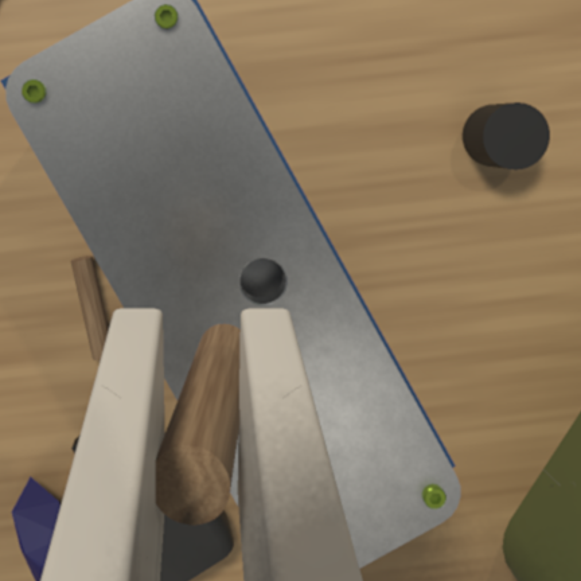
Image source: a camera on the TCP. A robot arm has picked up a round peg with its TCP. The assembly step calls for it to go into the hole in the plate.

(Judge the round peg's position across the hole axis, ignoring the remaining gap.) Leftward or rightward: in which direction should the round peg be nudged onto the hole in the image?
Rightward
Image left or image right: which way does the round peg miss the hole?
Image left
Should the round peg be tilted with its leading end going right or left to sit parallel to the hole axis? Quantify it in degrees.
8° left
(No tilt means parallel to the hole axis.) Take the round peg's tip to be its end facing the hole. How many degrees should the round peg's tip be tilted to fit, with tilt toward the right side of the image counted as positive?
-8°
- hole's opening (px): (263, 281)
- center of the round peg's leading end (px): (224, 348)
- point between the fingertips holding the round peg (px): (201, 400)
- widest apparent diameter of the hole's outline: 46 px
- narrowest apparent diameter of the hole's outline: 45 px
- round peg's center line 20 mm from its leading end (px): (205, 422)
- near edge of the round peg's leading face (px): (217, 324)
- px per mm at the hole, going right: 5.6
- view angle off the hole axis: 16°
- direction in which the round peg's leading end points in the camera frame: [0.13, -0.05, 0.99]
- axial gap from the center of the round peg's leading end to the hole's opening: 31 mm
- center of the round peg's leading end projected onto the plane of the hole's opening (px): (215, 287)
